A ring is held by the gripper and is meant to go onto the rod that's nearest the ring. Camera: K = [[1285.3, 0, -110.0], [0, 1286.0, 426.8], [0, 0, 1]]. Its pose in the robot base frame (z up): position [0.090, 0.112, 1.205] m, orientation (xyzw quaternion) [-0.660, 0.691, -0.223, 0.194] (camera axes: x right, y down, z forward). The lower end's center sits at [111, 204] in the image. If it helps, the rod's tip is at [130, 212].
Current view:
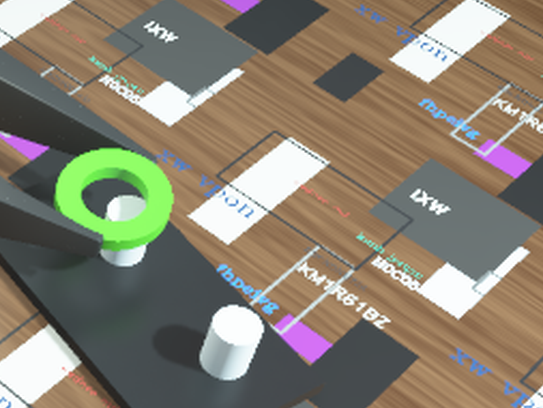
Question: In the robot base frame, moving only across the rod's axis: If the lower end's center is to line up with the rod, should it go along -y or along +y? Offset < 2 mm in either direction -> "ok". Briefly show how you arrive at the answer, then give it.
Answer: Move right ≈ 9.5 mm, along [-0.32, -0.95, 0.00]
Move farther from the camera ≈ 2.2 mm, along [0.95, -0.32, 0.00]
y: 9.5 × -0.95 + 2.2 × -0.32 = -9.7 mm
Final answer: -y
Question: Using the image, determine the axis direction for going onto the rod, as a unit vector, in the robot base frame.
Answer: [0.00, 0.00, -1.00]
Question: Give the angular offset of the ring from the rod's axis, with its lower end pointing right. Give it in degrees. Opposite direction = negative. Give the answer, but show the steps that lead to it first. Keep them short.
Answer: Lower end at [111, 204]
10 mm back along its center line: [115, 191]
If it were straight, that would be at [115, 189]
The difference has a component of 0.1 px left
At about 2.17 px/mm, that's 0.1 / 2.17 = 0.0 mm
Its top leans asin(0.0 / 10) = 0° that way
Final answer: 0
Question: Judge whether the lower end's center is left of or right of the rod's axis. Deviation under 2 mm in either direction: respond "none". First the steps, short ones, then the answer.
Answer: Lower end at [111, 204], rod at [130, 212]
Gap along the axis ≈ 4.5 mm
Pushed straight on, it lands at [110, 211]
Its miss has a component of 20.2 px left
Scale that way ≈ 2.12 px/mm
Offset = 20.2 / 2.12 = 9.5 mm
Final answer: Left
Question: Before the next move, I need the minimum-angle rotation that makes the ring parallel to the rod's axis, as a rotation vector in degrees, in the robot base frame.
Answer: [2, 6, 0]
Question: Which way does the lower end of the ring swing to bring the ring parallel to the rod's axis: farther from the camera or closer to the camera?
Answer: Closer
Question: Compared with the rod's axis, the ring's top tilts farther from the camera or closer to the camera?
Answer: Closer
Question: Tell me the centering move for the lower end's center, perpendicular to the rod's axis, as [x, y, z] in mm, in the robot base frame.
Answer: [-1.0, -9.7, 0.0]
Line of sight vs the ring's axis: 39°
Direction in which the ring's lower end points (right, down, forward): [0.01, 0.47, 0.88]
